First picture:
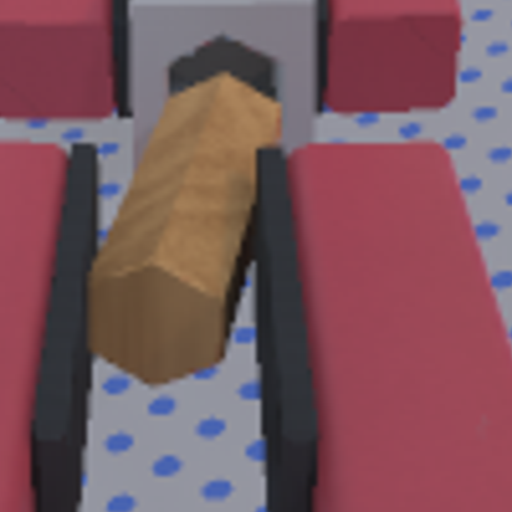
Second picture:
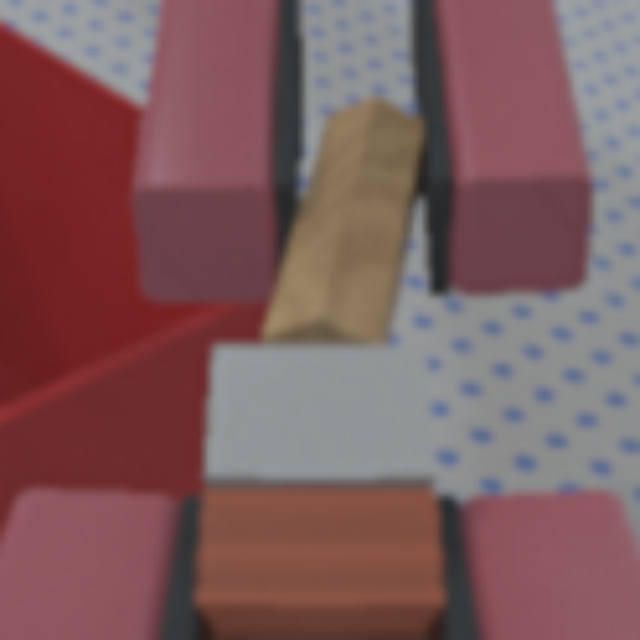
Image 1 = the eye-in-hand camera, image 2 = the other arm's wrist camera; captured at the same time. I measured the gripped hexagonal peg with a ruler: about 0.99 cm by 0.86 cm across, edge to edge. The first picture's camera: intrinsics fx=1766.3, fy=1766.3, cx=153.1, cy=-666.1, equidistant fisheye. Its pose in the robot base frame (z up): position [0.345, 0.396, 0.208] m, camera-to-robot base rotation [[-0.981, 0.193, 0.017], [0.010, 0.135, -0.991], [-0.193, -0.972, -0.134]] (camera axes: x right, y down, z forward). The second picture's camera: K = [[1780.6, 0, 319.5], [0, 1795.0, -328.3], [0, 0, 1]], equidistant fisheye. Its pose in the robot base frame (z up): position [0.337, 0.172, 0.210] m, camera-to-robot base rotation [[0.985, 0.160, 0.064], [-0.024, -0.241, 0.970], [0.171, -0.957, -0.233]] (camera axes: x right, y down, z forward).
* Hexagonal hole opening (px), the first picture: [223, 96]
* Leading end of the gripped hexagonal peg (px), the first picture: [224, 129]
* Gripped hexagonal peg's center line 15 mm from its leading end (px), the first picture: [191, 221]
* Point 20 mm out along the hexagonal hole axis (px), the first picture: [229, 213]
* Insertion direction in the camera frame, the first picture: [0.02, 0.00, 1.00]
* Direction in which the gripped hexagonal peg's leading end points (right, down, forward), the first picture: [0.19, 0.00, 0.98]
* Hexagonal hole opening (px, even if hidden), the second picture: [319, 426]
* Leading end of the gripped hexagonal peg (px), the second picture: [320, 366]
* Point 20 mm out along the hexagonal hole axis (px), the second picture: [319, 249]
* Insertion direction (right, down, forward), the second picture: [0.00, 0.37, -0.93]
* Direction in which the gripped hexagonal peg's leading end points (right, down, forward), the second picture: [-0.17, 0.36, -0.92]
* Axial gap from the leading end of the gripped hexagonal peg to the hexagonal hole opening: 6.3 mm
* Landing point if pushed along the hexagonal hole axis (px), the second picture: [320, 426]
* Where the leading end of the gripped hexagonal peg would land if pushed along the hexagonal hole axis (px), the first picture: [222, 95]
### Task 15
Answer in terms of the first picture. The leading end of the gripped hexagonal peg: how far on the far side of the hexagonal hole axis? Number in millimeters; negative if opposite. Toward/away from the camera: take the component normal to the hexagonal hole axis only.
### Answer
0.0
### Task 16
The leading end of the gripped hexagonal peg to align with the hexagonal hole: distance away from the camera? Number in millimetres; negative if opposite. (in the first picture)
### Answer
0.0
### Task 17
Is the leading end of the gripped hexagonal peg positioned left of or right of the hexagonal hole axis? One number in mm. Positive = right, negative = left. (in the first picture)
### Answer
-0.1
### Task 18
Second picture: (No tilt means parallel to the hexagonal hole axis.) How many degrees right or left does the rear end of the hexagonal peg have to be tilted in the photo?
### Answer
10° left.
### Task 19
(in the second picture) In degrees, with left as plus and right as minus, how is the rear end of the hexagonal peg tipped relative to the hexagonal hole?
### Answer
-10°
